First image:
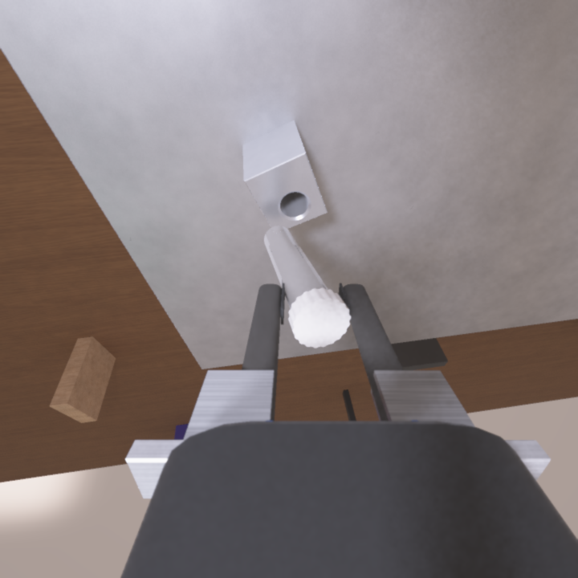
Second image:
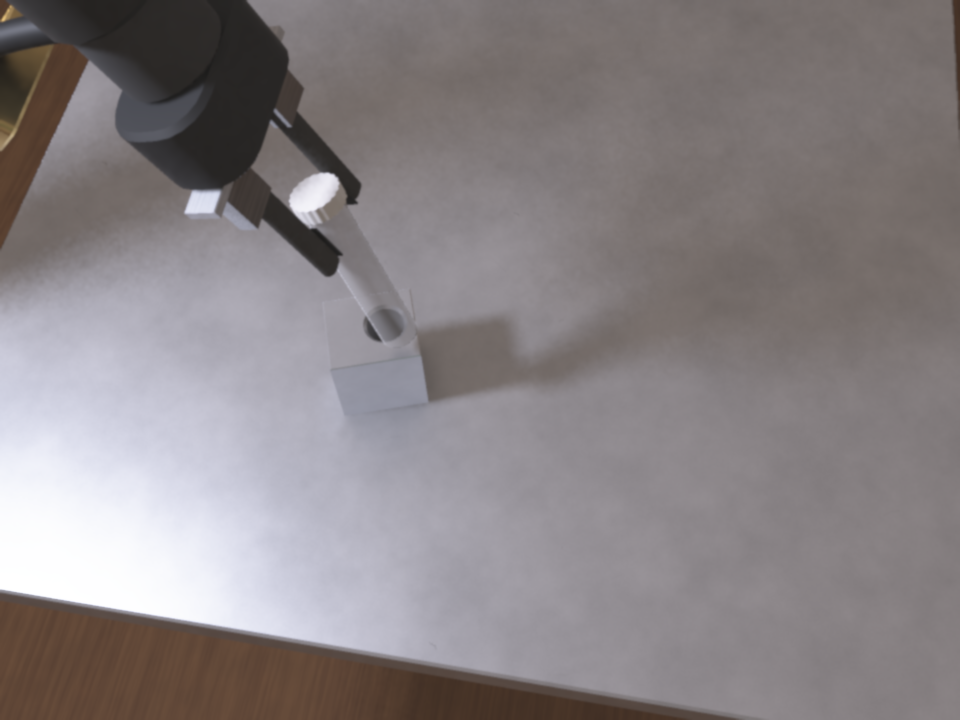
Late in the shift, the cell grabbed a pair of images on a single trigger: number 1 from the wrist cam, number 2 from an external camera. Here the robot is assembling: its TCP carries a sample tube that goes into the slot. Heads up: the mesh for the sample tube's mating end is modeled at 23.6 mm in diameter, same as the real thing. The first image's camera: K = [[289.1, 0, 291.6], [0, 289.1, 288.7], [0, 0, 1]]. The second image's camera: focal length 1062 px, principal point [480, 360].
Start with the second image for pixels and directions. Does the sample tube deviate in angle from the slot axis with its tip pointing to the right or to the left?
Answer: Right
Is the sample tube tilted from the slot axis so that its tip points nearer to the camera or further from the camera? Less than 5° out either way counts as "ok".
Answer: Nearer
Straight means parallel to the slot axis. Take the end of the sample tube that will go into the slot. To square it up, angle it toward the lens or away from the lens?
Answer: Away from the lens
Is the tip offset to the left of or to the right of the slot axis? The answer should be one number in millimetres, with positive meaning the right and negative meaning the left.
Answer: 8.3
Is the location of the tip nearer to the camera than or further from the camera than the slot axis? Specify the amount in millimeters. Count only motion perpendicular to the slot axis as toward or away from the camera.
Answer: 22.6 mm nearer
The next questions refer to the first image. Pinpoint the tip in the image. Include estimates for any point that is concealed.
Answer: [277, 238]
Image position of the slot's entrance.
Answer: [294, 206]
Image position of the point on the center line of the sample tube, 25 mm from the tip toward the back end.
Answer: [283, 249]
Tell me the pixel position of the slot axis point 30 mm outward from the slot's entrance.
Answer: [299, 227]
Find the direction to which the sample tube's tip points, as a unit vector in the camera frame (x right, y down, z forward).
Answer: [-0.22, -0.48, 0.85]
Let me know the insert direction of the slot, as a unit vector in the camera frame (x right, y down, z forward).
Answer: [-0.12, -0.75, 0.65]
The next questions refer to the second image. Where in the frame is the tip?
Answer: [400, 334]
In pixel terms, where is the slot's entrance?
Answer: [385, 323]
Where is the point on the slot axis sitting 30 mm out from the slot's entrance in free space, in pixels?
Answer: [380, 299]
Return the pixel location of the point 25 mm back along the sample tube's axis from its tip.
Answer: [385, 308]
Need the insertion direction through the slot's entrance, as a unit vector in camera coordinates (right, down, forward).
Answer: [0.03, 0.48, 0.88]
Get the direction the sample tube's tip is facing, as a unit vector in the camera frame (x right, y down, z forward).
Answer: [0.32, 0.59, 0.74]
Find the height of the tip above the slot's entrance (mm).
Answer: 21.2
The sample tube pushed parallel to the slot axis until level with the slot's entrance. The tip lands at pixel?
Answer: [403, 350]
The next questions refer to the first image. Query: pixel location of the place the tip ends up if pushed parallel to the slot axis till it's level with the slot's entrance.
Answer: [275, 224]
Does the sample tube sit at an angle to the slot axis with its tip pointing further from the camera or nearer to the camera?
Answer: Further
